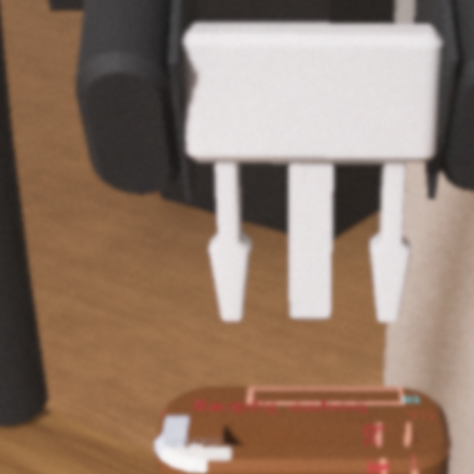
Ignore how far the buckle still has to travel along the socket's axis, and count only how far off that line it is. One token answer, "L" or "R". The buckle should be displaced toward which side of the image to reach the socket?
R
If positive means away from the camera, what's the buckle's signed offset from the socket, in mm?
+3.5 mm
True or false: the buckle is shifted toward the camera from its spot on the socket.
False
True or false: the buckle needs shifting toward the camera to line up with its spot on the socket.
True
